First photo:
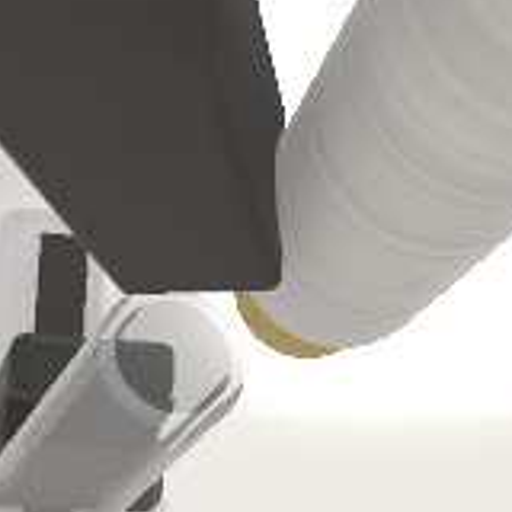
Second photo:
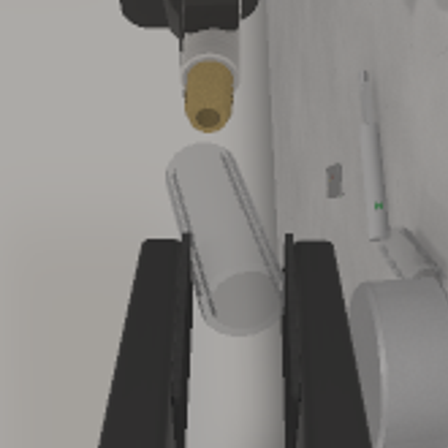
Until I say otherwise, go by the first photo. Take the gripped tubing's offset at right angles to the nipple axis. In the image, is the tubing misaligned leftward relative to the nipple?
Yes
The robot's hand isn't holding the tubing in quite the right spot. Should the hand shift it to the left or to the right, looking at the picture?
It should shift it to the right.
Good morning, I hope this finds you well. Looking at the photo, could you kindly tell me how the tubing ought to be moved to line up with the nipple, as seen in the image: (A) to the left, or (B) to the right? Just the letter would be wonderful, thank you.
B
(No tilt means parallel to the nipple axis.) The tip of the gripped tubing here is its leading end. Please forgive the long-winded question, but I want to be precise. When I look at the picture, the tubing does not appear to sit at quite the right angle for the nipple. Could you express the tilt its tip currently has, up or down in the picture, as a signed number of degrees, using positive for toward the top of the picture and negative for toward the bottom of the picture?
+12°
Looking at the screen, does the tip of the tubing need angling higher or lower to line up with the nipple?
Lower
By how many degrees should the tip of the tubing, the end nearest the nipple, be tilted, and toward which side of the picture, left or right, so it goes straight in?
12° to the left
